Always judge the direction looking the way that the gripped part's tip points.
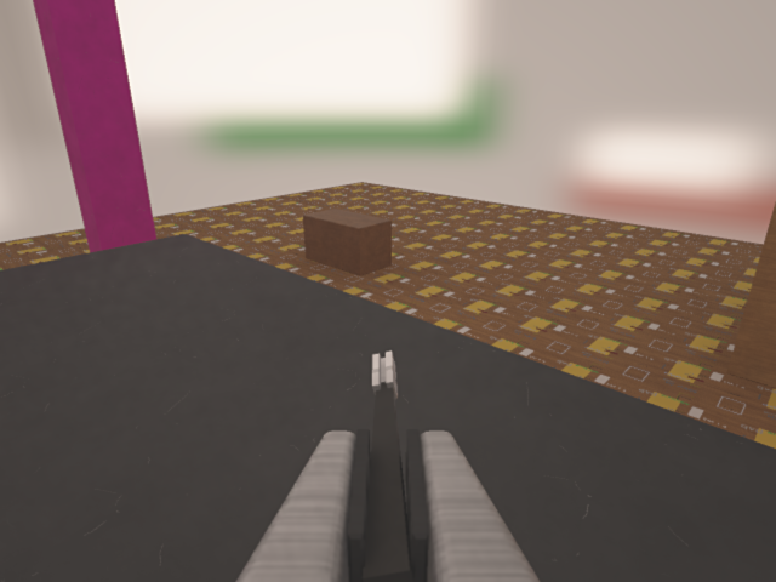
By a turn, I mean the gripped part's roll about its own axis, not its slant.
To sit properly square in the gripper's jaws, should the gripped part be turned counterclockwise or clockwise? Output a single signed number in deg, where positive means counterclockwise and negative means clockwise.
-13

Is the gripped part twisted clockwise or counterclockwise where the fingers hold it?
counterclockwise
